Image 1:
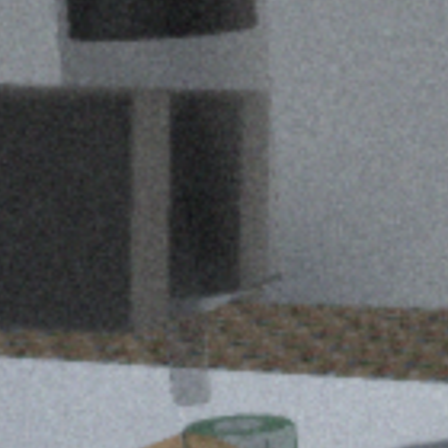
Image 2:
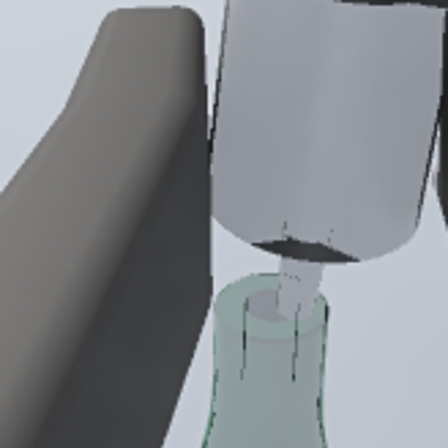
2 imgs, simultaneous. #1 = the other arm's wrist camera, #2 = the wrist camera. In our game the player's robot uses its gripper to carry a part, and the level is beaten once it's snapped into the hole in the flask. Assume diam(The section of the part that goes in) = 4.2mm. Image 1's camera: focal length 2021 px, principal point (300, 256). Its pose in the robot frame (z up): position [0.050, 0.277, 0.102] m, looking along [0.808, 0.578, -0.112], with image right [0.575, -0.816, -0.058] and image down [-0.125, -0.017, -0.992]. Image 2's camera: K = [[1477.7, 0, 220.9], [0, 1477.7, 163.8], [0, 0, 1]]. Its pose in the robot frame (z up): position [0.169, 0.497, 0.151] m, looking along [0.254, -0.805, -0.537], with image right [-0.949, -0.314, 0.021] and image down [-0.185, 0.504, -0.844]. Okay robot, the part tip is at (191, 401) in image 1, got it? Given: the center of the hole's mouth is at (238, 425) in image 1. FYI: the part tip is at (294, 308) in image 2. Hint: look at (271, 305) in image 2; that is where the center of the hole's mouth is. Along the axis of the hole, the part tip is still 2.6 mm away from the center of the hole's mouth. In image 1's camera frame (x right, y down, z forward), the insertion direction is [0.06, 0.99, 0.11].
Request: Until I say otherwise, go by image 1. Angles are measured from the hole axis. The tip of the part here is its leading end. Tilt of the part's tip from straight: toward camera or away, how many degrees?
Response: Away, 5°

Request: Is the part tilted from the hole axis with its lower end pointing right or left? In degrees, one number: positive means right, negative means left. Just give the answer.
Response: 0
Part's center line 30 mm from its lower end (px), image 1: (167, 80)
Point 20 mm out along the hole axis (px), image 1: (224, 212)
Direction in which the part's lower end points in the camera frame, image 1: [0.06, 0.98, 0.19]
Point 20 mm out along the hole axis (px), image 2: (280, 121)
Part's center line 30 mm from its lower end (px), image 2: (342, 9)
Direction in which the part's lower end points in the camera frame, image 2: [-0.10, 0.85, 0.52]
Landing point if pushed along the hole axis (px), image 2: (293, 331)
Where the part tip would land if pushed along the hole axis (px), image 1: (193, 429)
